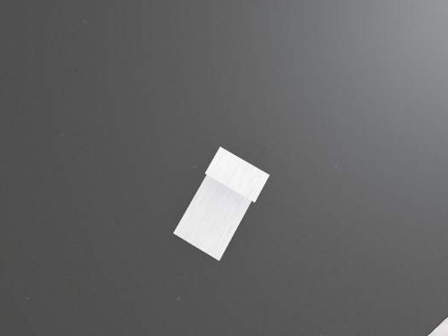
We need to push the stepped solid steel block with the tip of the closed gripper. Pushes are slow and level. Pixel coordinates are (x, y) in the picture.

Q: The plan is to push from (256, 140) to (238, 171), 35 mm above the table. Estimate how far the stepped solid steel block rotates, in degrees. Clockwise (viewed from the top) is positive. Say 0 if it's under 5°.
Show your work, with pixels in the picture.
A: In the picture, it goes mostly down.
The center of mass is at (227, 191).
The push's line passes through the center of mass.
Pushing down, through the center of mass, slides it with almost no turn.
Answer: 0
